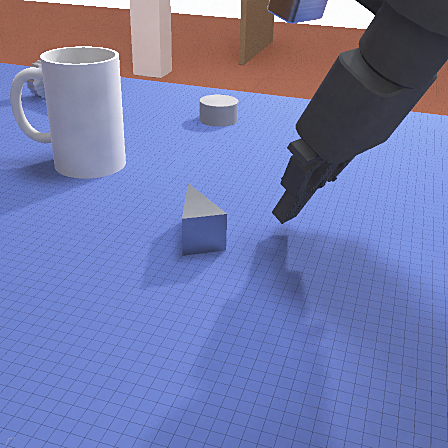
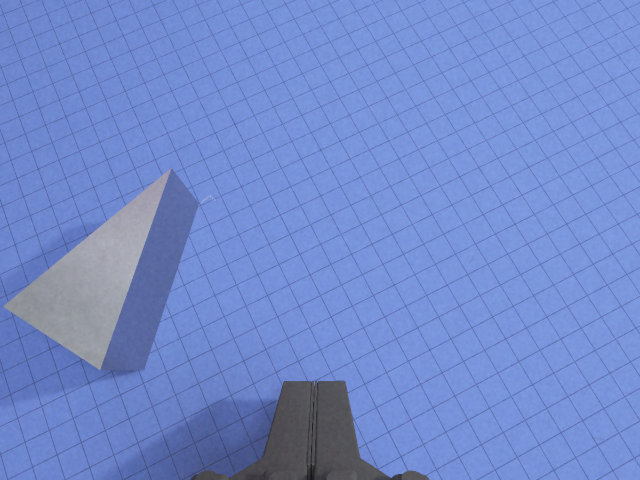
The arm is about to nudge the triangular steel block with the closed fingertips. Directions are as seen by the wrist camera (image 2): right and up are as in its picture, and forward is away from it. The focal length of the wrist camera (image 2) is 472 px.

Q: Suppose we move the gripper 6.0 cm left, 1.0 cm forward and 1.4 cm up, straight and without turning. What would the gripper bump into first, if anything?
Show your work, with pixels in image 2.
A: Path of the gripper's tip: (314, 400) to (127, 347)
Height above the table: 1.3 cm to 0.8 cm
After 4.7 cm, a finger hits the triangular steel block at (105, 370).
Answer: The triangular steel block

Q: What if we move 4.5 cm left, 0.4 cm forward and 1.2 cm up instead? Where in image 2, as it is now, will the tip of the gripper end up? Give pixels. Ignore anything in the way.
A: (167, 357)
